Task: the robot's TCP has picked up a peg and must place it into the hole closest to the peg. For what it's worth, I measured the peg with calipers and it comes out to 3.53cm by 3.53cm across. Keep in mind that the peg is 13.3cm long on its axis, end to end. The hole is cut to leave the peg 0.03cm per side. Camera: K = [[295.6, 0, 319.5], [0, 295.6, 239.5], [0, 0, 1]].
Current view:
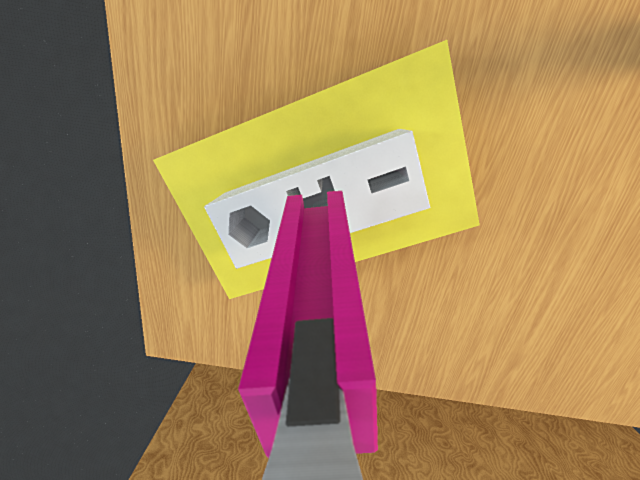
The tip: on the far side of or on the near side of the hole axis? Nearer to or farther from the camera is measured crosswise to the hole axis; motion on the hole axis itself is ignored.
Near side

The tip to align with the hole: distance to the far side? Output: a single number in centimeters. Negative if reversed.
0.25

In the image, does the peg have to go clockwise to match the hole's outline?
No.

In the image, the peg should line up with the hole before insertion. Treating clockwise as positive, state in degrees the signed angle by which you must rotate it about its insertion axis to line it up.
-13.7°

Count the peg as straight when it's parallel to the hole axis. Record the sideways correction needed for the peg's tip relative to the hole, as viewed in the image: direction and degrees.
Right, 4.6°

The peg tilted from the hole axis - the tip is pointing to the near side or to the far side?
Near side

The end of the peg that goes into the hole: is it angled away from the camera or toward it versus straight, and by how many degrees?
Toward the camera, 7.5°

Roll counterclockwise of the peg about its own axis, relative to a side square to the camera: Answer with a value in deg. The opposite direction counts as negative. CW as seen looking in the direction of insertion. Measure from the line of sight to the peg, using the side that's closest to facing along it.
7.5
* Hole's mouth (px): (315, 204)
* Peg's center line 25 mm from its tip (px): (317, 235)
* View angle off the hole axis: 16.0°
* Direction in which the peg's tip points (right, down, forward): [0.00, -0.51, 0.86]
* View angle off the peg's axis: 26.2°
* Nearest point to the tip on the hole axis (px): (311, 219)
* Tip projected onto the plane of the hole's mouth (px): (320, 202)
